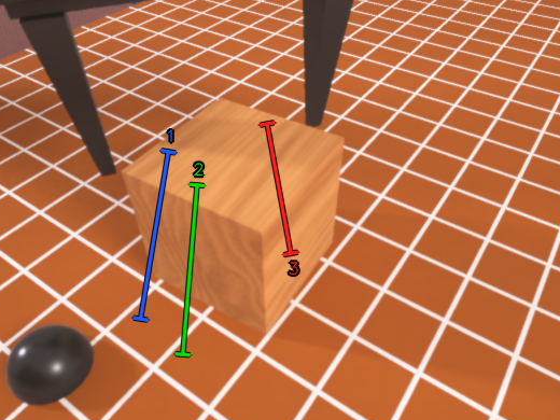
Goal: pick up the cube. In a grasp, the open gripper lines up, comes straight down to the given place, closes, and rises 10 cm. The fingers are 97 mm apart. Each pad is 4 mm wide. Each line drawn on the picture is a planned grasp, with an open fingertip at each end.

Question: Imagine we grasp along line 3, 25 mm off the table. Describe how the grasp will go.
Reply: A finger hits the cube on the way in.
